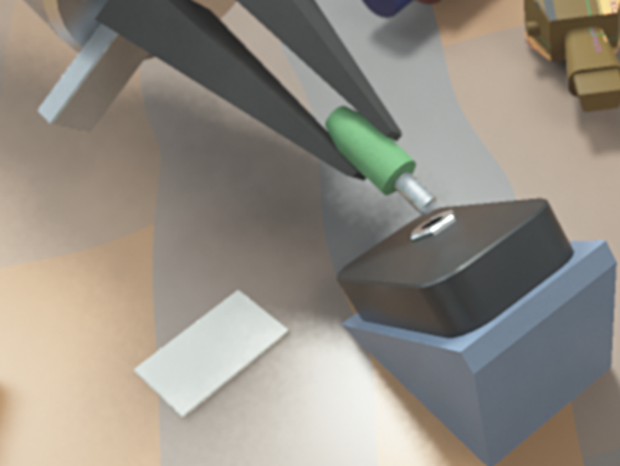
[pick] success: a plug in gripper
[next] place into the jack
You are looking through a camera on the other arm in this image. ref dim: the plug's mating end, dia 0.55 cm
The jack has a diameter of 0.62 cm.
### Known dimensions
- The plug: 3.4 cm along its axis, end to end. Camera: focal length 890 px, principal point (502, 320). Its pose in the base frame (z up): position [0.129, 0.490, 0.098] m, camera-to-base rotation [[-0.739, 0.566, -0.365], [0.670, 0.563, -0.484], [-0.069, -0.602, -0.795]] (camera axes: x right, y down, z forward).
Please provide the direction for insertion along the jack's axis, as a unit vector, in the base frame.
[0.00, 0.62, -0.79]
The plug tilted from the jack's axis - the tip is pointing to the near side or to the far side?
near side
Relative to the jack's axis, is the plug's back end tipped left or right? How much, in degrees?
16° left
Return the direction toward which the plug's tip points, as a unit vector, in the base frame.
[-0.07, 0.94, -0.34]
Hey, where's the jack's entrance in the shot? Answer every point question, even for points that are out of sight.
(431, 223)
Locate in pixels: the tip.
(430, 208)
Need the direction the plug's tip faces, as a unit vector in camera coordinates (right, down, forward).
[0.71, 0.69, -0.16]
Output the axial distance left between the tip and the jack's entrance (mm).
3.5
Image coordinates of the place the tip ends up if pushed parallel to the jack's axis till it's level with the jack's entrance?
(438, 220)
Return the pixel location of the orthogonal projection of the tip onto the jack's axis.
(424, 210)
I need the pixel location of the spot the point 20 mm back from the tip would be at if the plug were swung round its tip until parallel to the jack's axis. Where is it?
(388, 134)
